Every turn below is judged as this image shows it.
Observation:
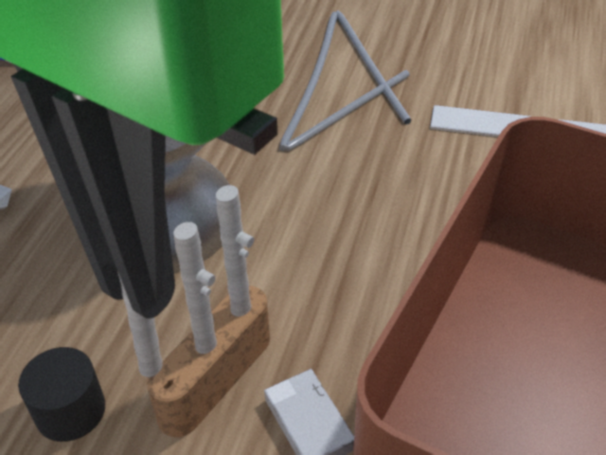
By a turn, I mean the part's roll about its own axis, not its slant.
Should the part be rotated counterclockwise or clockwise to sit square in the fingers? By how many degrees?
clockwise, 13°
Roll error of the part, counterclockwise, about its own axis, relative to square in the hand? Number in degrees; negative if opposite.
13
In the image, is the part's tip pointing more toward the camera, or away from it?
away
